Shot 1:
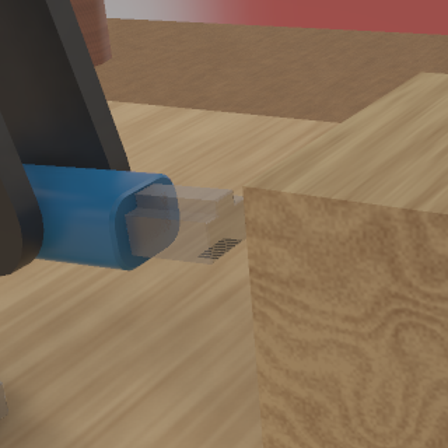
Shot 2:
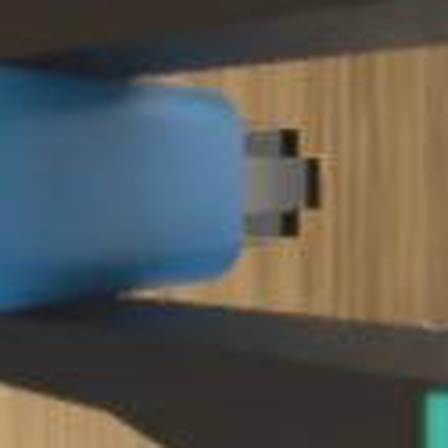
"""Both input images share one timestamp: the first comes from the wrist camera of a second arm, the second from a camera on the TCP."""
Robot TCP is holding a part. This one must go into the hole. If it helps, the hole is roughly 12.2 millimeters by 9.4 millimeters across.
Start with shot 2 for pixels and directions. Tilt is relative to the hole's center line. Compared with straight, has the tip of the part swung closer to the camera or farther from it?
closer
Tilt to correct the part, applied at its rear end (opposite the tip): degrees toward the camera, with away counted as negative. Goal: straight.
3.2°
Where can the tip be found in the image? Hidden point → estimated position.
[247, 183]
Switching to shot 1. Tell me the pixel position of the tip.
[229, 229]
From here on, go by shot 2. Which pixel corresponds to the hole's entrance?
[263, 183]
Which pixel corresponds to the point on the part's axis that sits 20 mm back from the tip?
[148, 185]
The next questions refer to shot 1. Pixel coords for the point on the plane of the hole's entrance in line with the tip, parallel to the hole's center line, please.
[332, 246]
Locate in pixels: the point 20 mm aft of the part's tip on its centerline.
[123, 219]
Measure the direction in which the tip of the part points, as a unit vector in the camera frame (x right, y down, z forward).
[0.88, 0.11, -0.46]
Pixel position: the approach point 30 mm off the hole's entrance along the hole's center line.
[163, 243]
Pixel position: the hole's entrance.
[333, 273]
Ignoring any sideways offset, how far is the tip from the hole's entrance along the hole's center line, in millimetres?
17 mm
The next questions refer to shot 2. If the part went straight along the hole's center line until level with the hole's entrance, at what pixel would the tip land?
[306, 184]
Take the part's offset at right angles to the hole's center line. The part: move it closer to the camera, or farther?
Farther
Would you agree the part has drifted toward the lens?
Yes
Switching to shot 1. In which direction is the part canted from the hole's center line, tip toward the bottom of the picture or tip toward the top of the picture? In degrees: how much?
3.1° up
